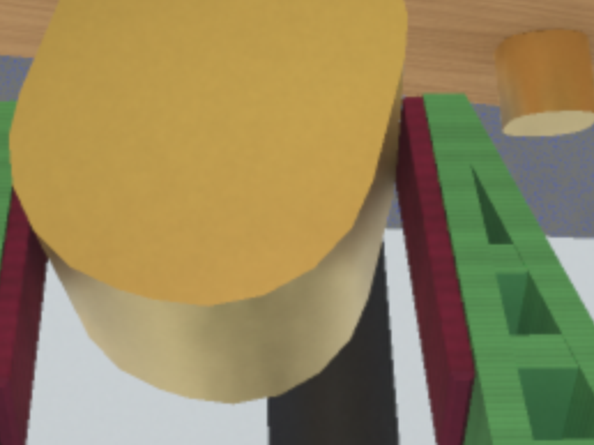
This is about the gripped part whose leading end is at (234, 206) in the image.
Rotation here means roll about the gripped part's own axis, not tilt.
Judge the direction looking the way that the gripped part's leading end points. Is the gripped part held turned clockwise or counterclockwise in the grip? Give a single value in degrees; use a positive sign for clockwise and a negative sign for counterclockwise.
18
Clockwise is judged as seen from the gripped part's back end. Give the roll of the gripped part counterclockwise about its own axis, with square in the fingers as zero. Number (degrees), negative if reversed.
-18
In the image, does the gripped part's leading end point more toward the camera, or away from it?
away
